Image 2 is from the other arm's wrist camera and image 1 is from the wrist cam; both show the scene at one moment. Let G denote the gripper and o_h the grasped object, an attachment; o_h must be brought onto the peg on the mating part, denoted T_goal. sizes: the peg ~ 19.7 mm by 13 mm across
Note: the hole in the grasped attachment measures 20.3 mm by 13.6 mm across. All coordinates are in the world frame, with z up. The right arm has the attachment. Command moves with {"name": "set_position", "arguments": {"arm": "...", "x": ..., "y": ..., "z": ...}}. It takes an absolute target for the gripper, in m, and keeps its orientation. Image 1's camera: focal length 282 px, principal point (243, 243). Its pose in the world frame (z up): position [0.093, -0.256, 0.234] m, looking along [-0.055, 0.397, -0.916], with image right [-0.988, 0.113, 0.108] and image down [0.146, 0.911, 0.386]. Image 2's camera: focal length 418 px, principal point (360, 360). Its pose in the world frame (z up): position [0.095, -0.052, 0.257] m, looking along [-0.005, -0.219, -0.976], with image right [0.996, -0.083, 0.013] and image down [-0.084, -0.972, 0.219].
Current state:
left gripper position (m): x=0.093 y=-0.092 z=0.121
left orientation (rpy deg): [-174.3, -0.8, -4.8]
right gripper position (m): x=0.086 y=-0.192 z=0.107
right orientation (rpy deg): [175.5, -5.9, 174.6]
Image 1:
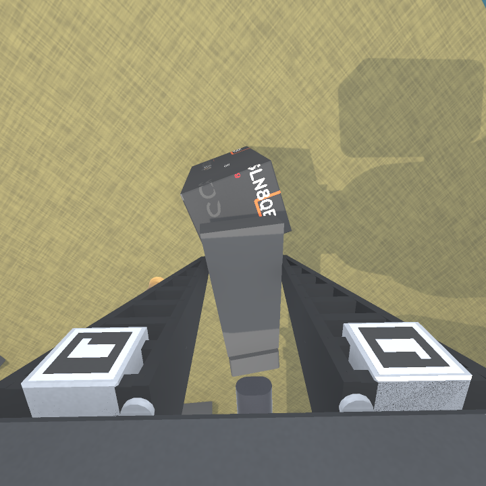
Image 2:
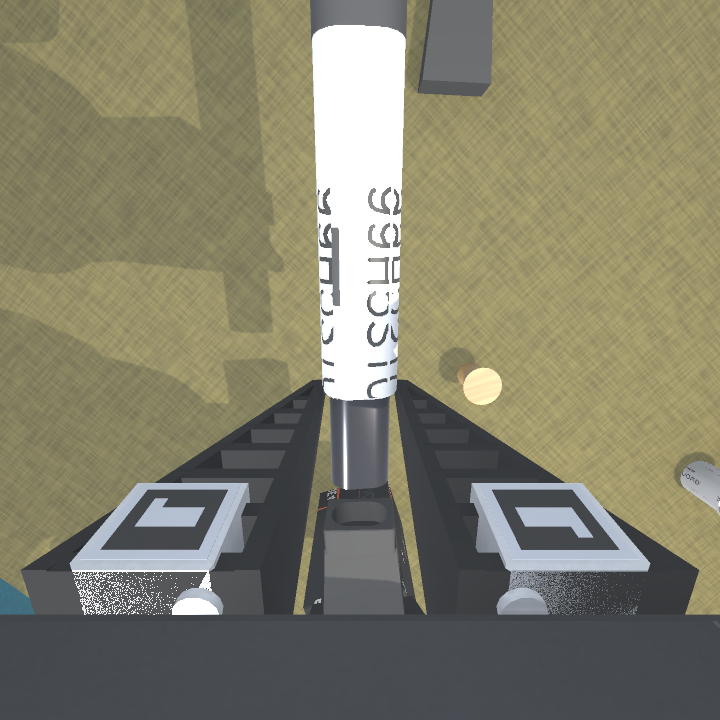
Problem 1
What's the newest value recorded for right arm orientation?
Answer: [175.5, -5.9, 174.6]
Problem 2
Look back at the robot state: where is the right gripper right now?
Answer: x=0.086 y=-0.192 z=0.107
